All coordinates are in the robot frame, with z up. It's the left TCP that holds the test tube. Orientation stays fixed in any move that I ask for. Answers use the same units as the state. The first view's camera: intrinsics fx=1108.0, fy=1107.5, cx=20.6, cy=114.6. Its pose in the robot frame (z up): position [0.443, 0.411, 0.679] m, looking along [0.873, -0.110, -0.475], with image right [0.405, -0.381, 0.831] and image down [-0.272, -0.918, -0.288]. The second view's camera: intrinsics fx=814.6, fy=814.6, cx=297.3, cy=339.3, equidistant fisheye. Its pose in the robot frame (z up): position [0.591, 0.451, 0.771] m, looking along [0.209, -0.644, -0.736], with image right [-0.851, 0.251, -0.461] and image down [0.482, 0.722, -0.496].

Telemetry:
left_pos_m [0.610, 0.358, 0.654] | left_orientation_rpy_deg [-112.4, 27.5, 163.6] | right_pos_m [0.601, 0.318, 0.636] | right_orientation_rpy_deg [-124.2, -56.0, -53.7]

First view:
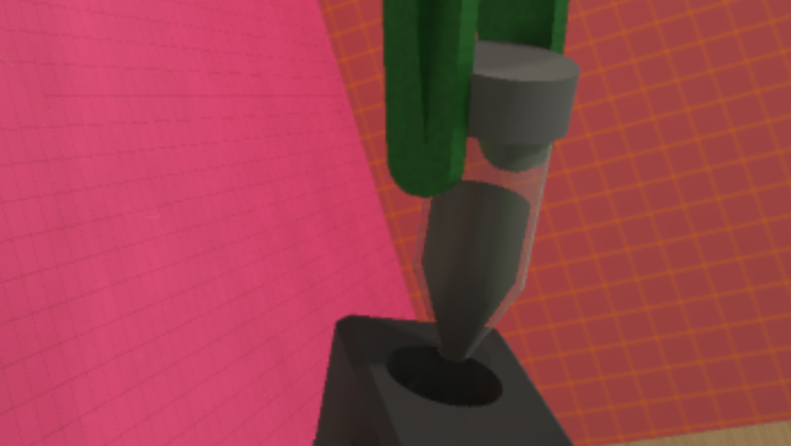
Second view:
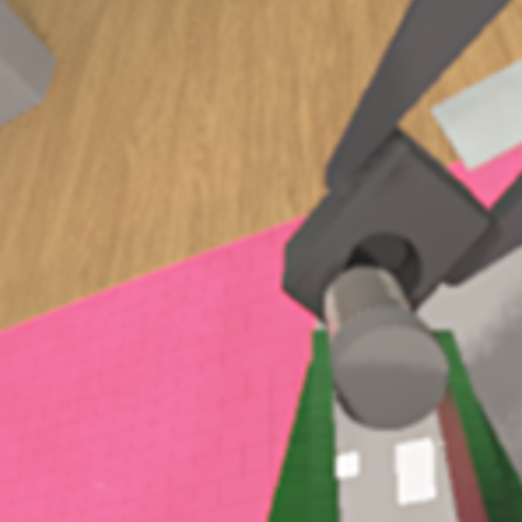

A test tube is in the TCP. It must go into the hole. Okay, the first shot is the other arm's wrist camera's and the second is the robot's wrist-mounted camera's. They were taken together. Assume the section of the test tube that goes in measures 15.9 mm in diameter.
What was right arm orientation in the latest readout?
[-124.2, -56.0, -53.7]
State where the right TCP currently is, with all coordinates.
[0.601, 0.318, 0.636]
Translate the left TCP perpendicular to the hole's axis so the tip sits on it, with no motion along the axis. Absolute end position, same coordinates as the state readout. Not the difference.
[0.603, 0.358, 0.653]
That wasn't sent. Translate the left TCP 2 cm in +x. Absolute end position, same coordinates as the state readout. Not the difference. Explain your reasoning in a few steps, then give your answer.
Now at [0.610, 0.358, 0.654]
Move by [0.020, 0.000, 0.000]
x: 0.610 + 0.020 = 0.630
y: 0.358 + 0.000 = 0.358
z: 0.654 + 0.000 = 0.654
So: [0.630, 0.358, 0.654]
